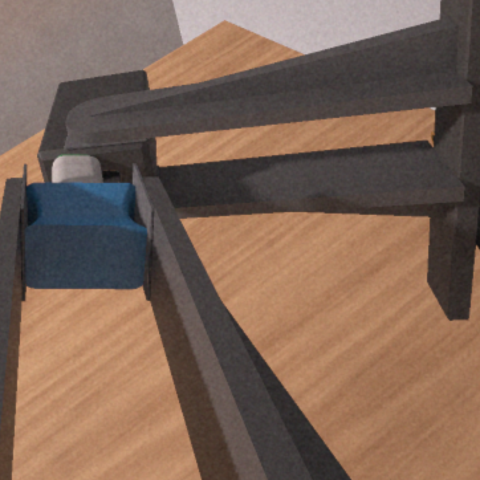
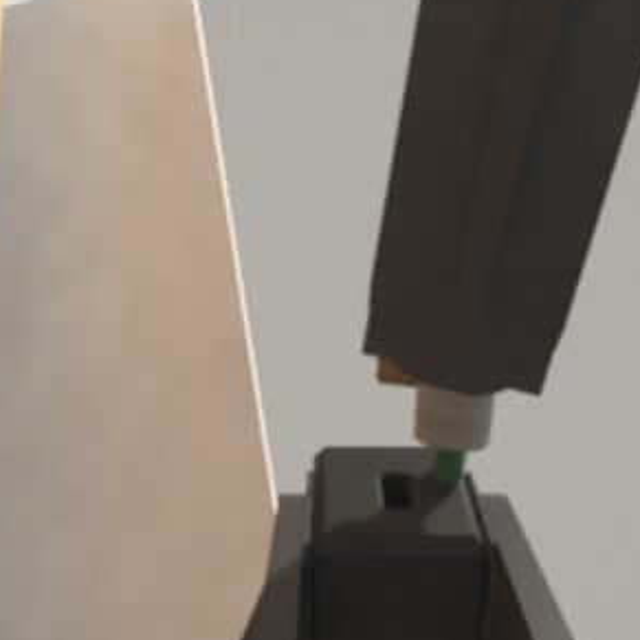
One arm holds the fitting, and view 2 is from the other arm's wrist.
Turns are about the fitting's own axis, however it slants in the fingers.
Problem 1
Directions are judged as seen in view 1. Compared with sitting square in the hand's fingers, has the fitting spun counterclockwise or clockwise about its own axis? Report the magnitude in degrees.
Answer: clockwise, 1°
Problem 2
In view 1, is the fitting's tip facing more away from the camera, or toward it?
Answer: away
